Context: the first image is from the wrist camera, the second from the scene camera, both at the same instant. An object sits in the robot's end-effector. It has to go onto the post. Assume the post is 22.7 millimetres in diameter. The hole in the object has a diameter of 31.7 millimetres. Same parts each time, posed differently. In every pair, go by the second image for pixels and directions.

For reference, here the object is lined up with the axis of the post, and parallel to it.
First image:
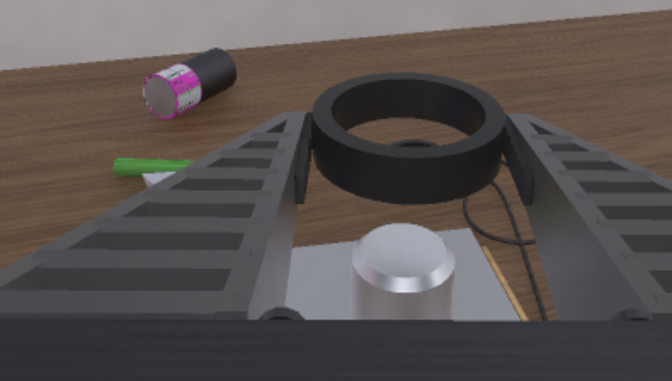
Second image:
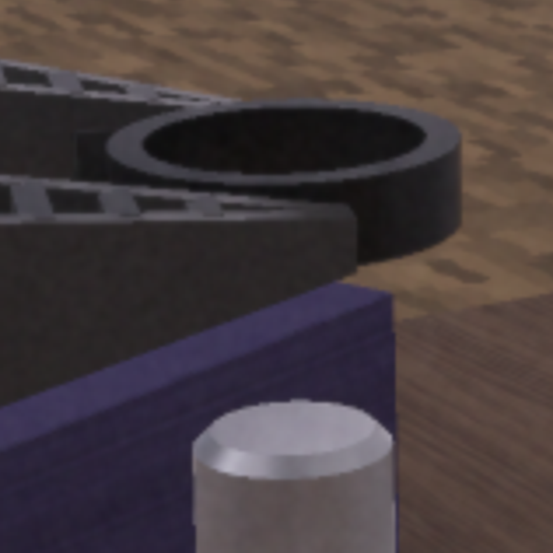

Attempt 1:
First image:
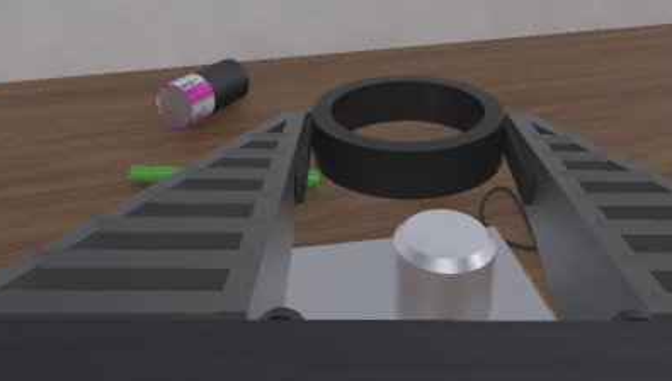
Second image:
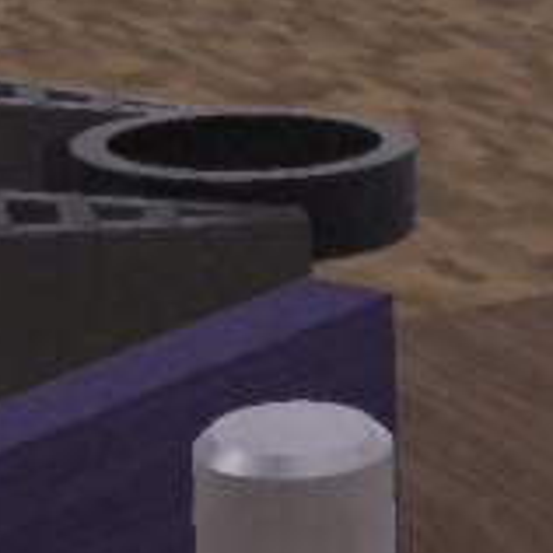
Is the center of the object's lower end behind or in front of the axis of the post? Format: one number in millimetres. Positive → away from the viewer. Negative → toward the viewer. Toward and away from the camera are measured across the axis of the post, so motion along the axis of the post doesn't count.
+8.6
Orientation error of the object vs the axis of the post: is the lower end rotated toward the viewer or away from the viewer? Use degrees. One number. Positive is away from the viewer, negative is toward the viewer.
-2
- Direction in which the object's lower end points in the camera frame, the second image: [0.00, 0.99, 0.16]
